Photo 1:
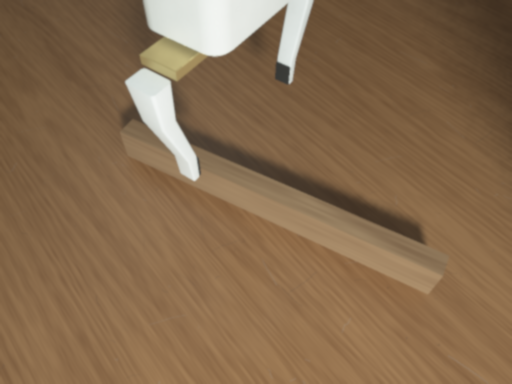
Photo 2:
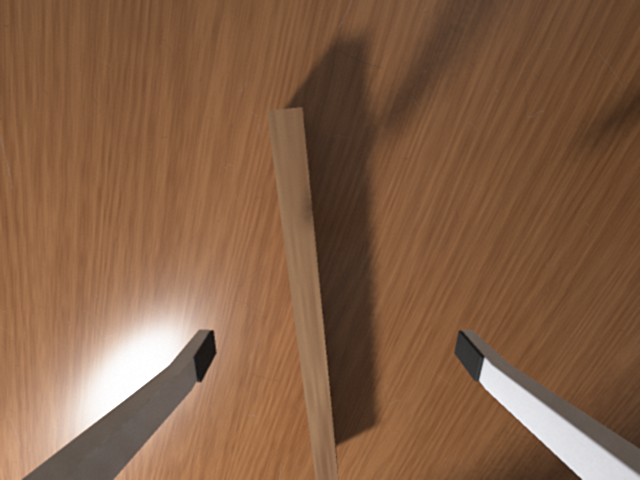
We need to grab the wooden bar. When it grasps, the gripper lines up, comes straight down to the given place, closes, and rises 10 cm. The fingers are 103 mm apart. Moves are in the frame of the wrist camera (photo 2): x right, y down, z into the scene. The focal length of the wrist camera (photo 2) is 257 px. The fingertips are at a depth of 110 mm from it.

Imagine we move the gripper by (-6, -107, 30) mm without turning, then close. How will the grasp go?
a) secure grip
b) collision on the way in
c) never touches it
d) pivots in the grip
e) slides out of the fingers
a
